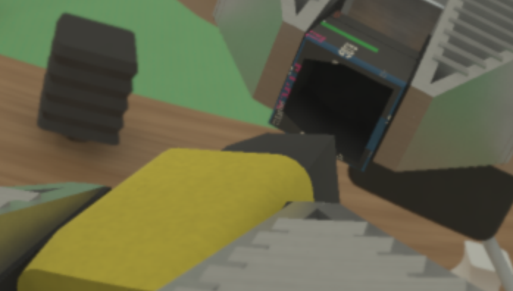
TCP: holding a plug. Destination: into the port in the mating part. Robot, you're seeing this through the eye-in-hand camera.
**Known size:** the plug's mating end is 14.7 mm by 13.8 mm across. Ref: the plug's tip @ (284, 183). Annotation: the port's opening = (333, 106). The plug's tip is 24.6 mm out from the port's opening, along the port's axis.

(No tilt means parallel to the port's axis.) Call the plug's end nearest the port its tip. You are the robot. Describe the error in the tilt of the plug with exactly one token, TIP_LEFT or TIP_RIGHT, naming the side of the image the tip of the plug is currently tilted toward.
TIP_RIGHT

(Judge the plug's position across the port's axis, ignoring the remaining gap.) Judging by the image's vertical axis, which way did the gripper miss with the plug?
Down

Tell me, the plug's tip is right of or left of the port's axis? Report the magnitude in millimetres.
Left, 1.4 mm

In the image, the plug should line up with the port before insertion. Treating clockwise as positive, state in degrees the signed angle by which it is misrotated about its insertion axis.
-28°

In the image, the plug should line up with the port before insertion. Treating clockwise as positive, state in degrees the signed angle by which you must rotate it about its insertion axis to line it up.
+28°
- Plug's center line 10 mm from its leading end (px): (257, 216)
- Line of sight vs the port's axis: 22°
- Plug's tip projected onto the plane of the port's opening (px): (326, 121)
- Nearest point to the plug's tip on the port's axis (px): (292, 164)
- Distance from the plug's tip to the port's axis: 3.0 mm
